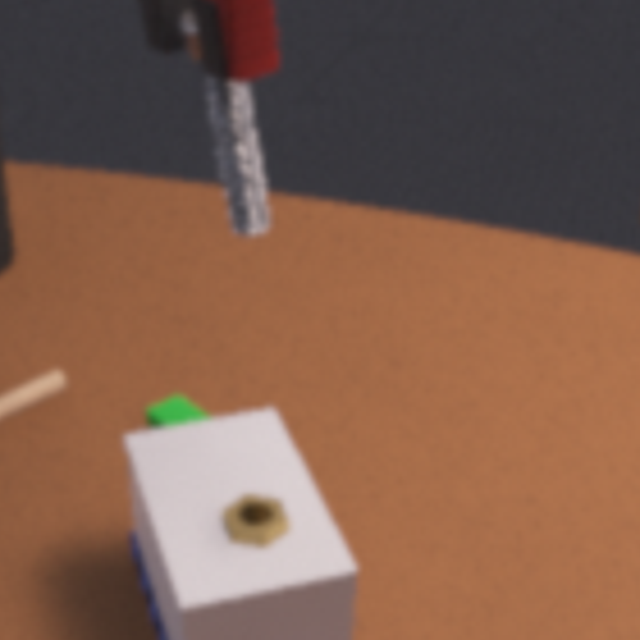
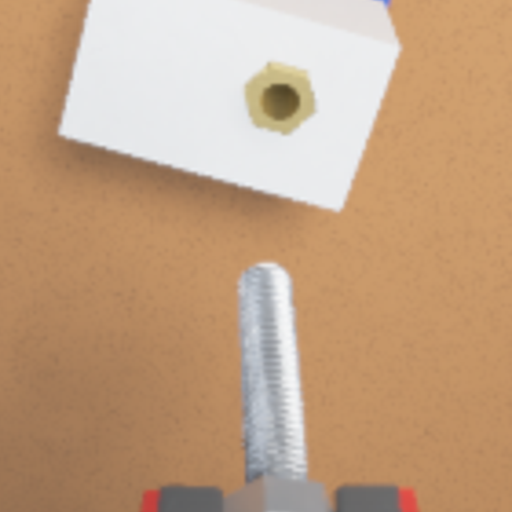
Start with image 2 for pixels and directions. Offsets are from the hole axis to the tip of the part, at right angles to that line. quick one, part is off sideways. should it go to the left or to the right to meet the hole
to the right
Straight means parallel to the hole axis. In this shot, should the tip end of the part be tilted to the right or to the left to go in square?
It should be tilted to the right.
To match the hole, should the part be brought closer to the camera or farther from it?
Farther
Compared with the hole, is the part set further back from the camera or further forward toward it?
Further forward
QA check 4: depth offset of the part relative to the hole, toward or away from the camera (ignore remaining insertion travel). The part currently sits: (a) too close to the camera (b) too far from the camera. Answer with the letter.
a
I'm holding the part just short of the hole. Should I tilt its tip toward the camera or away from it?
Away from the camera.
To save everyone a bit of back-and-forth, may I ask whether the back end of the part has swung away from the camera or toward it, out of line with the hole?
Away
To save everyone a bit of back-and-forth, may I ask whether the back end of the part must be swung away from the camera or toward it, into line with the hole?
Toward
